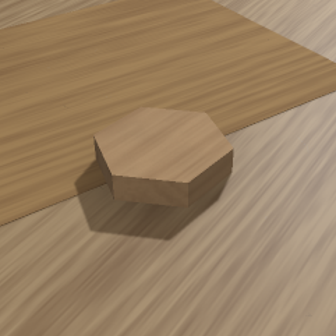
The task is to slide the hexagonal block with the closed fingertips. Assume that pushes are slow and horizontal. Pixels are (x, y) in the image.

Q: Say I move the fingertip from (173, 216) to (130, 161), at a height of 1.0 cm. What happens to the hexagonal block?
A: It slides, and turns clockwise by about 20° (seen from above).
